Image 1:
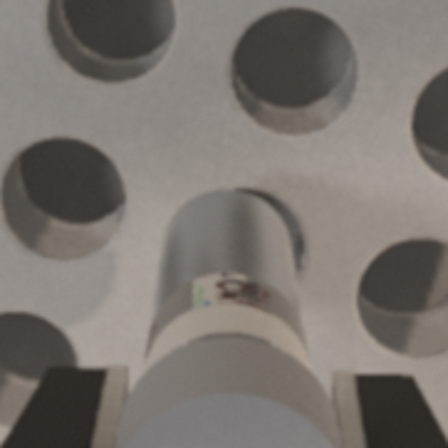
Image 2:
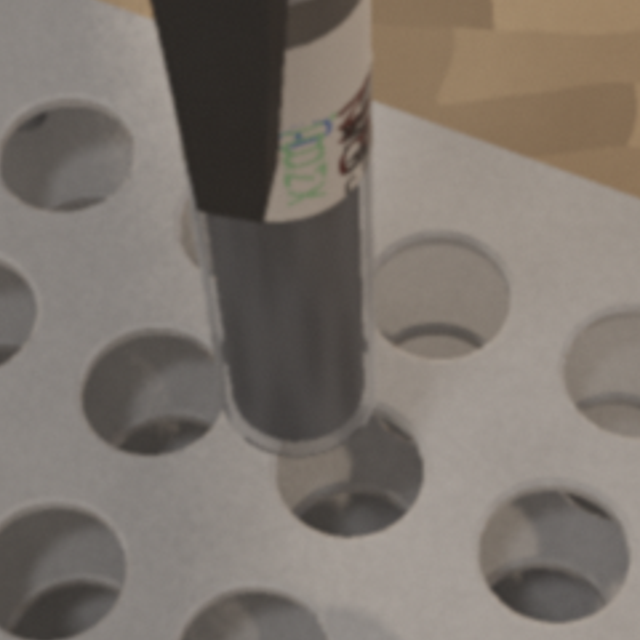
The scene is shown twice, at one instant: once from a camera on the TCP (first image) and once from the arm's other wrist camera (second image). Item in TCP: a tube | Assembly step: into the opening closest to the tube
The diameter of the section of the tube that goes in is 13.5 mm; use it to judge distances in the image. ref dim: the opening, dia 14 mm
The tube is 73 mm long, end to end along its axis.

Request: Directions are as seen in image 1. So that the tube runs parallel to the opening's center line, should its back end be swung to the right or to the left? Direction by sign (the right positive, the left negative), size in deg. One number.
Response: -0.7
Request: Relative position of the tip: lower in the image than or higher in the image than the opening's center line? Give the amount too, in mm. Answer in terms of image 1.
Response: Higher, 3.8 mm
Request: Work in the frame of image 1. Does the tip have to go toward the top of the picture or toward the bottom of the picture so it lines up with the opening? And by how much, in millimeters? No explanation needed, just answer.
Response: Down, 3.8 mm
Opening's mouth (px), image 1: (242, 250)
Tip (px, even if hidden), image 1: (225, 251)
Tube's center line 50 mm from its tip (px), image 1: (227, 403)
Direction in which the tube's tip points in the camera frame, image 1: [-0.01, -0.27, 0.96]
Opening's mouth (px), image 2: (349, 467)
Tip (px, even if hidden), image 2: (298, 393)
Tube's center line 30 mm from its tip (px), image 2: (280, 189)
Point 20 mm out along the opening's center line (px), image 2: (344, 361)
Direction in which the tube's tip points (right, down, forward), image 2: [0.01, 0.45, 0.89]
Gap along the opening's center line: 16.3 mm
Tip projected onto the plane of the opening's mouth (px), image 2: (306, 478)
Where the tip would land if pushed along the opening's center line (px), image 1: (227, 217)
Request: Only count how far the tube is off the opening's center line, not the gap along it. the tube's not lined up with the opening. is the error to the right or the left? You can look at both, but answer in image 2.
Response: to the left
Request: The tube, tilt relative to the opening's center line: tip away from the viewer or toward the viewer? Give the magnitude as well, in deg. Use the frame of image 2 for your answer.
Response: Toward, 0.7 degrees
